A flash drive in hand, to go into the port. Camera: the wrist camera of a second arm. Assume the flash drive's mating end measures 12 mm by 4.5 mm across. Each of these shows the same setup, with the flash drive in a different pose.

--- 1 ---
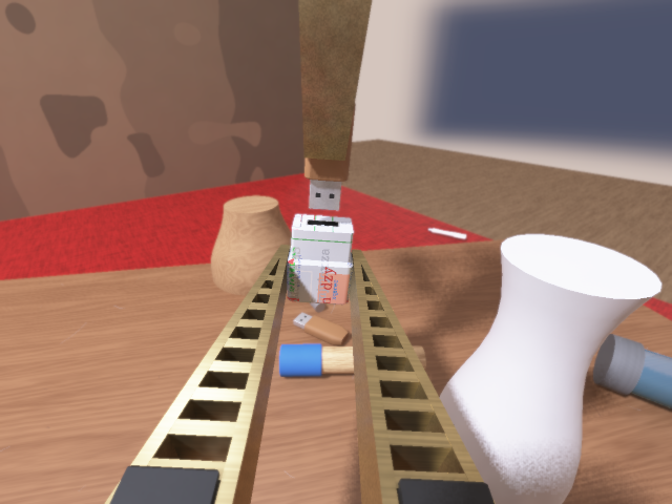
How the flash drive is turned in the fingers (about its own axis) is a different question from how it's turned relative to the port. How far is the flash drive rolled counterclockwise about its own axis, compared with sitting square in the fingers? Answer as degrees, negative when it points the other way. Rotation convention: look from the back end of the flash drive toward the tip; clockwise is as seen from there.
0
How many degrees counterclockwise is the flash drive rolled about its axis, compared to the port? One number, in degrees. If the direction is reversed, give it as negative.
0
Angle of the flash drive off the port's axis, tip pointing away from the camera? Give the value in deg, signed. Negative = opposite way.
0
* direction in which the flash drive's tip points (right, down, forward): [-0.07, 0.89, 0.46]

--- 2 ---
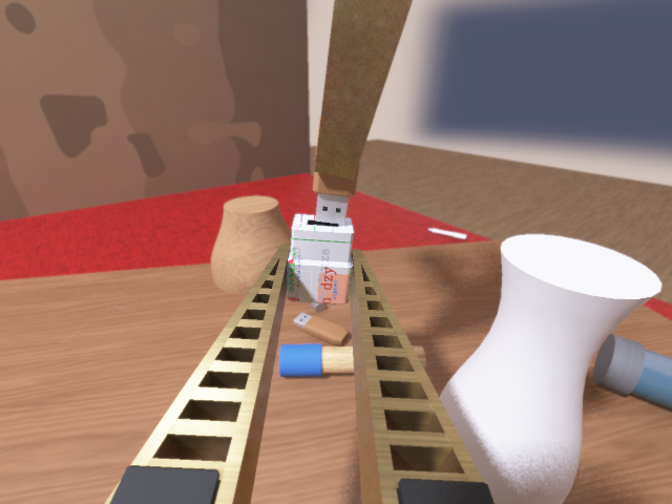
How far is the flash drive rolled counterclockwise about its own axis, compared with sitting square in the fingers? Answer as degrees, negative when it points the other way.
-3
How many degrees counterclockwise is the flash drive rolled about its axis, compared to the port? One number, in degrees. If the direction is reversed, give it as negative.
-3
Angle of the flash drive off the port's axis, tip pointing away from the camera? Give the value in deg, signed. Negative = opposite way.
-3
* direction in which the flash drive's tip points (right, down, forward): [-0.11, 0.90, 0.42]

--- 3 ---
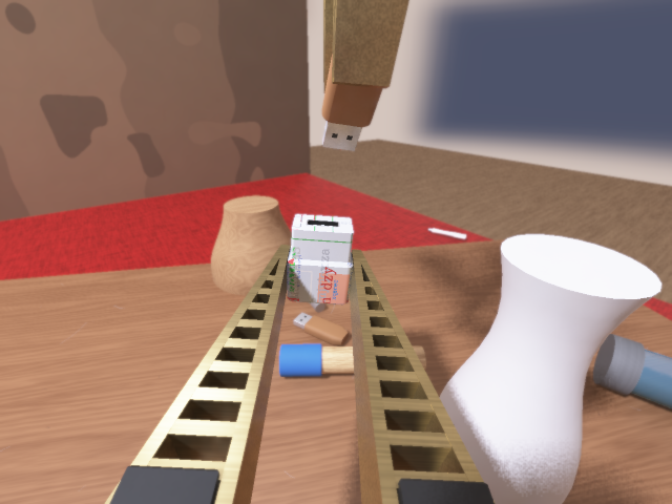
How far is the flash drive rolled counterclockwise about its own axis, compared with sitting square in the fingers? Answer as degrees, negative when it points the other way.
2
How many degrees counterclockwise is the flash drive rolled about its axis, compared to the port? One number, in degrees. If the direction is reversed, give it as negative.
5
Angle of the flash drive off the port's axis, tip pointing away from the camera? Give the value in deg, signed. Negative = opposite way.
32
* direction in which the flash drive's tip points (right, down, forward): [-0.17, 0.50, 0.85]

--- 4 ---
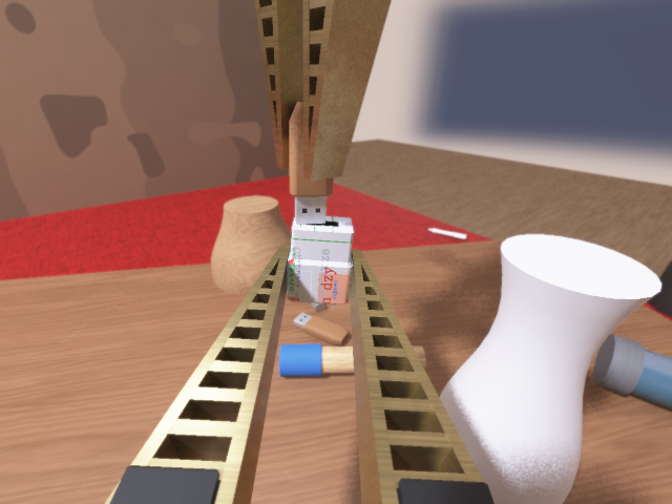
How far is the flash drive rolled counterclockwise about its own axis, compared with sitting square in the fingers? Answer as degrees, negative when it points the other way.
-29
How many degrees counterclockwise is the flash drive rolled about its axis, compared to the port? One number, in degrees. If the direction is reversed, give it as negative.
11
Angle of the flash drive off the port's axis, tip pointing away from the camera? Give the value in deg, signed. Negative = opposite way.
-1
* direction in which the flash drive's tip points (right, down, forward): [-0.05, 0.90, 0.44]

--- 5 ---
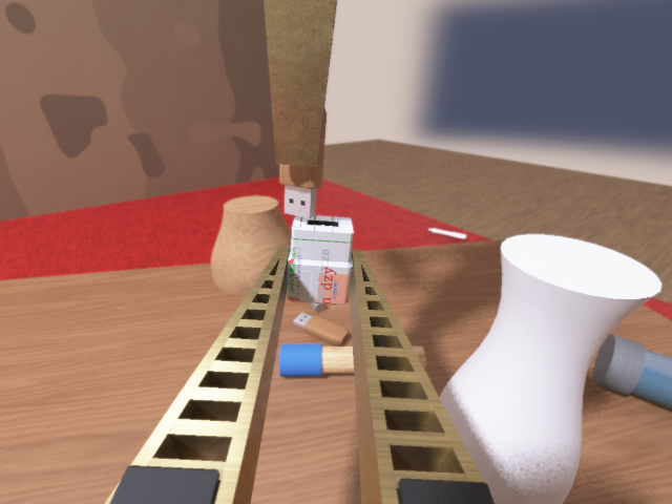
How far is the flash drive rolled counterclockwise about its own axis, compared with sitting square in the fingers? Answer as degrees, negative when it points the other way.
-27
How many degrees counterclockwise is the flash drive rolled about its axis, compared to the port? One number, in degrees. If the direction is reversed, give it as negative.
-27
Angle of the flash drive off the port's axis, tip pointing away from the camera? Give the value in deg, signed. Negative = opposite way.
-6
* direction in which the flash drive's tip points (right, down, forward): [-0.07, 0.93, 0.37]

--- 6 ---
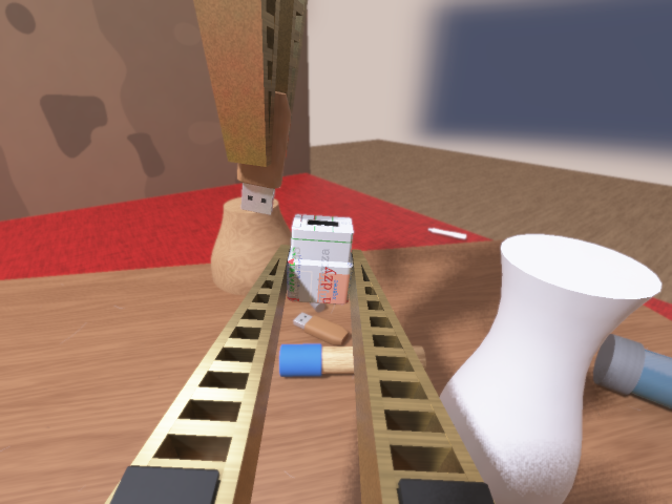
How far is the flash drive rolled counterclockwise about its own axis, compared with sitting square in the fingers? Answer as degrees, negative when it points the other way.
13
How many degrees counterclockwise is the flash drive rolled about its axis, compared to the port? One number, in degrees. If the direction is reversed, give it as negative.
0
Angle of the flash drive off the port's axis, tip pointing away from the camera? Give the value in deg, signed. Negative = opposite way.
4
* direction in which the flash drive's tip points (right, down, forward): [-0.20, 0.84, 0.50]

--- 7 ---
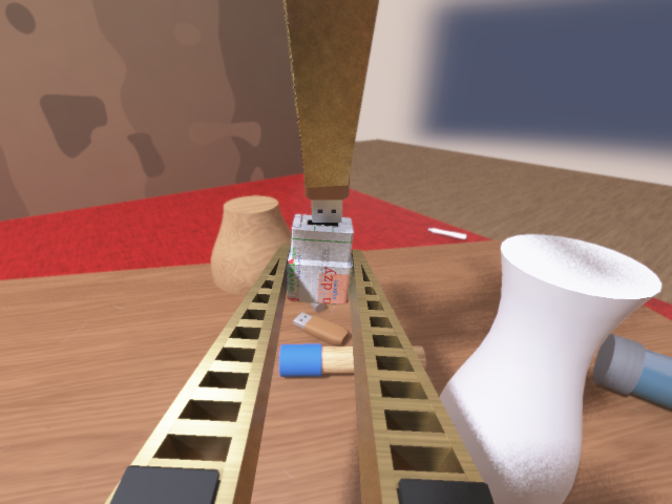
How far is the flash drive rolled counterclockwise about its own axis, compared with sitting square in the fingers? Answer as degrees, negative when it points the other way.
-7
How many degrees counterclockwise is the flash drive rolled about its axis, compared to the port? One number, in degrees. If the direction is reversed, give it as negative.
1
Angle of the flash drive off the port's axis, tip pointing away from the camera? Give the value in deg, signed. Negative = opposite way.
14
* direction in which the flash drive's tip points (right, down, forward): [0.00, 0.75, 0.66]

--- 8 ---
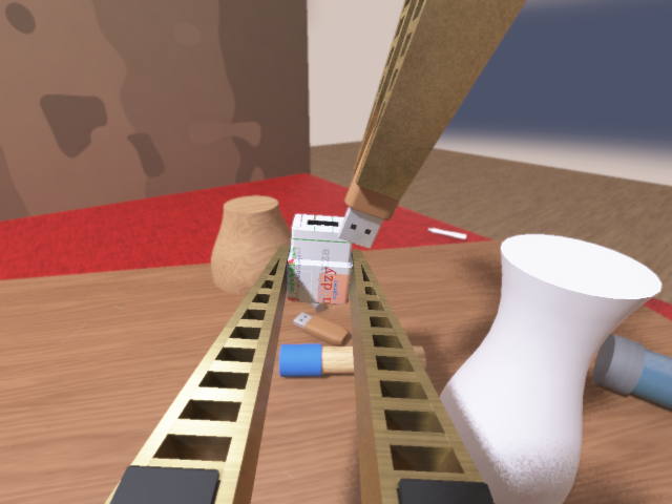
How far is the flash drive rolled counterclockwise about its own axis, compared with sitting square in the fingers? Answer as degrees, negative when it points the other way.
0
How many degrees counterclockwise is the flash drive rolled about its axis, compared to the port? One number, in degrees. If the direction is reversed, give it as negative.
0
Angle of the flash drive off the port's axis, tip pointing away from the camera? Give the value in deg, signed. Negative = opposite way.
-3
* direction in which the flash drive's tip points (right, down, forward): [-0.34, 0.85, 0.41]
